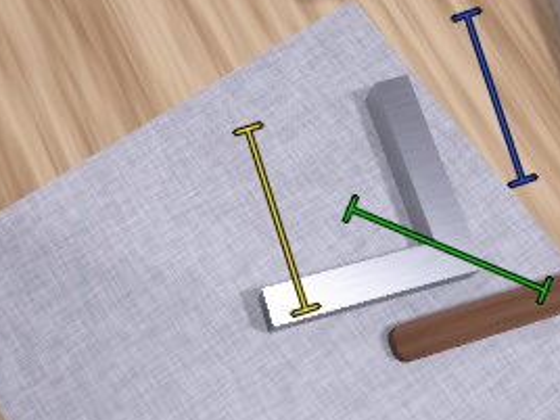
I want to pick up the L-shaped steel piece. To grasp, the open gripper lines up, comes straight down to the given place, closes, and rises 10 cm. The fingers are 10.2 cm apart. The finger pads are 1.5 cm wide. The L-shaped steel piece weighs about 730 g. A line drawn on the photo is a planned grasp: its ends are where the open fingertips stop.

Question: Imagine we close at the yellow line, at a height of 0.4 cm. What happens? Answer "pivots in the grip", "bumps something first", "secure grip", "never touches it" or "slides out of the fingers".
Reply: bumps something first
